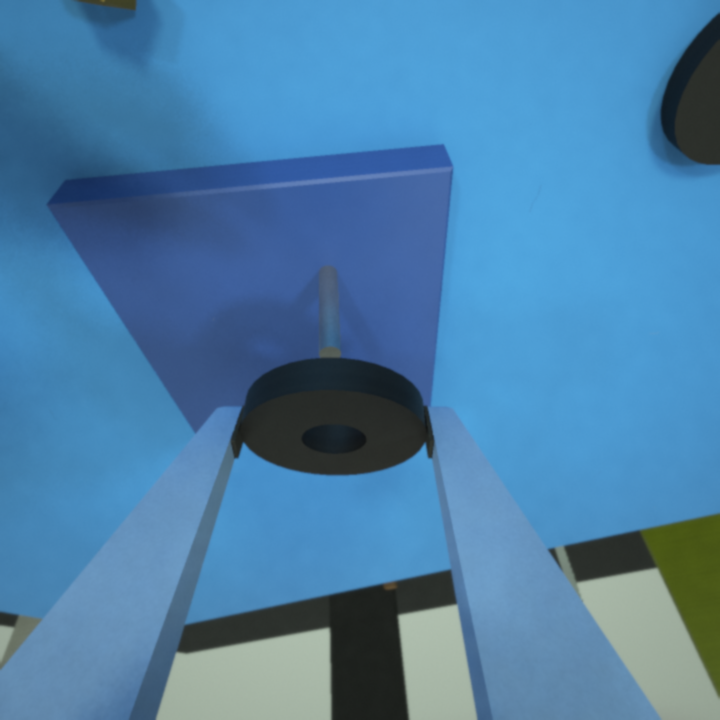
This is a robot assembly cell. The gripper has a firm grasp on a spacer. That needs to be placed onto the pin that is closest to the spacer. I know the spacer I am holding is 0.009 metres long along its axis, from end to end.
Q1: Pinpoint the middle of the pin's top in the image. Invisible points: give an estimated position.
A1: [330, 354]
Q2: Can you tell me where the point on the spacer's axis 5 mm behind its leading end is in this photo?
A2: [334, 425]
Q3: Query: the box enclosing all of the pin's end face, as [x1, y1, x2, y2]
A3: [319, 346, 341, 361]
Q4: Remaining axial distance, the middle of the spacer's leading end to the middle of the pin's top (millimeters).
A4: 21 mm
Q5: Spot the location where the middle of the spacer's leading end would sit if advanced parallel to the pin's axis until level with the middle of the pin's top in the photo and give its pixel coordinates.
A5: [333, 354]
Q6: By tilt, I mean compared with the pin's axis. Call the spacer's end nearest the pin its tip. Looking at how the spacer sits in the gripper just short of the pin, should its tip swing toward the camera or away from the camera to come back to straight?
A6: Its tip should swing 5° away from the camera.
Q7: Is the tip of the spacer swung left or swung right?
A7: It's swung right.
